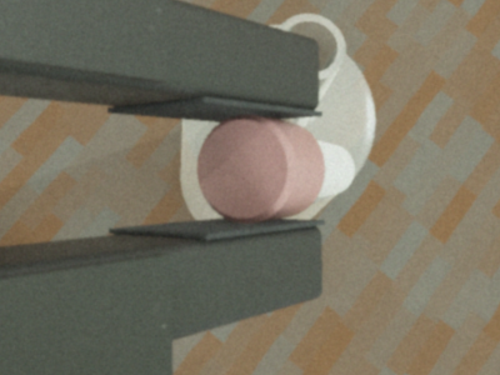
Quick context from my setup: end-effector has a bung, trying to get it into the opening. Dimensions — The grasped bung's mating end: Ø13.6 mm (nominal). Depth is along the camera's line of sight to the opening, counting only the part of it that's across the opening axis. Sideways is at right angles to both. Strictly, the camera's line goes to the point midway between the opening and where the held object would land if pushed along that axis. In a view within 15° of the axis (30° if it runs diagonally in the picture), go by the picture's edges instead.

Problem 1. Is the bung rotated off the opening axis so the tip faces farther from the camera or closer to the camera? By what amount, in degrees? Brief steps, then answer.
Tip at (330, 169)
30 mm back along its center line: (280, 169)
If it were straight, that would be at (365, 129)
The difference has a component of 68.1 px closer to the camera
At about 4.9 px/mm, that's 68.1 / 4.9 = 13.9 mm
Its back end leans asin(13.9 / 30) = 28° that way, so its tip points farther from the camera
=> farther, 28 degrees
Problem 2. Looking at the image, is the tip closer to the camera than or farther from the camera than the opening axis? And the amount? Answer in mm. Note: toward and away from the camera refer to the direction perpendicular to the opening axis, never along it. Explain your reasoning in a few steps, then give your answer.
Tip at (330, 169), opening at (310, 46)
Gap along the axis ≈ 7.1 mm
Pushed straight in, it lands at (323, 176)
Its miss has a component of 105.4 px closer to the camera
Scale that way ≈ 3.72 px/mm
Offset = 105.4 / 3.72 = 28.3 mm
=> closer, 28.3 mm
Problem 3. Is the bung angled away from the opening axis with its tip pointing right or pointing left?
right
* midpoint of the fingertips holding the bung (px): (275, 169)
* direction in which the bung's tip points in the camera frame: [0.47, 0.00, 0.88]
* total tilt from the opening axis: 35 degrees
